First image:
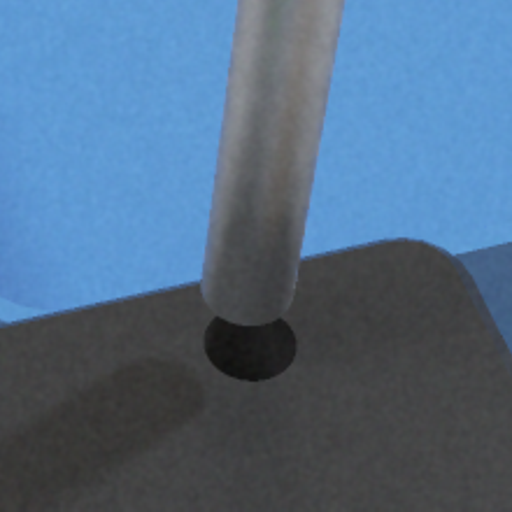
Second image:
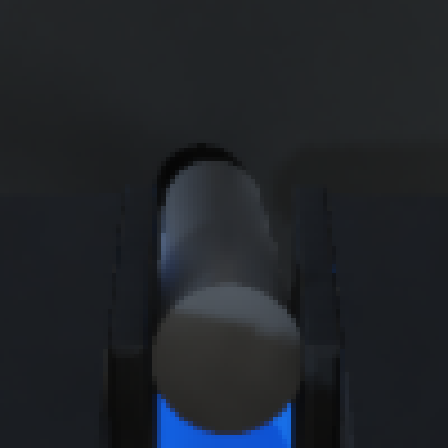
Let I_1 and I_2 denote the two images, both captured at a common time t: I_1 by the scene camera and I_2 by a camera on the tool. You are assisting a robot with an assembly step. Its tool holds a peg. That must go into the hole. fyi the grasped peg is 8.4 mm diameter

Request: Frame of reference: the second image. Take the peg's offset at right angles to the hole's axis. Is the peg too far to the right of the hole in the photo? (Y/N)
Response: Y

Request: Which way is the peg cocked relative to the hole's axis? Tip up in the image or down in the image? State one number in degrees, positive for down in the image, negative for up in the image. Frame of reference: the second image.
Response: 4

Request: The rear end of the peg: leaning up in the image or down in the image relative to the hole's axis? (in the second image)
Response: up

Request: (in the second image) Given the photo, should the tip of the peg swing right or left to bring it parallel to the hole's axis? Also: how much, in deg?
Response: 1 deg right

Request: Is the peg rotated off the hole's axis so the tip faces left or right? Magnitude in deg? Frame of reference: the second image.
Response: 1 deg left

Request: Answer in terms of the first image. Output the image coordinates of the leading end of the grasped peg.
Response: (247, 286)

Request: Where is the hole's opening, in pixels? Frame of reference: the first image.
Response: (249, 343)

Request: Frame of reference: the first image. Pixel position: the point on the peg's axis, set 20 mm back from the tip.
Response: (267, 152)

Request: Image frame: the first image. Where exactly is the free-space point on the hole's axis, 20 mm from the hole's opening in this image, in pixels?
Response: (262, 203)

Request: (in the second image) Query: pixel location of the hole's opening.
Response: (202, 191)

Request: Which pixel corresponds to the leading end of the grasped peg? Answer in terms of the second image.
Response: (213, 208)

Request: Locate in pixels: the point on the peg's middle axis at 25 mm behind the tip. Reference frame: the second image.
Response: (216, 244)

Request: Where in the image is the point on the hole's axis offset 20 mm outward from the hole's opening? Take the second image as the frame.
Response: (200, 234)

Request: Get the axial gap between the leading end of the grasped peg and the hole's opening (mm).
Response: 9.2

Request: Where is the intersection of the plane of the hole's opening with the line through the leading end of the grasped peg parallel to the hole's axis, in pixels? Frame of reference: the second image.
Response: (213, 190)

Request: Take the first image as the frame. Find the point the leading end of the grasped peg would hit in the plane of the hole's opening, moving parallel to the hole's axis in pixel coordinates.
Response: (241, 349)

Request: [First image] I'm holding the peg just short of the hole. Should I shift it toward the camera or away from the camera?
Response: I should shift it away from the camera.

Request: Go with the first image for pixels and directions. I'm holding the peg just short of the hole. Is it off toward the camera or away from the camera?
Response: It's off toward the camera.
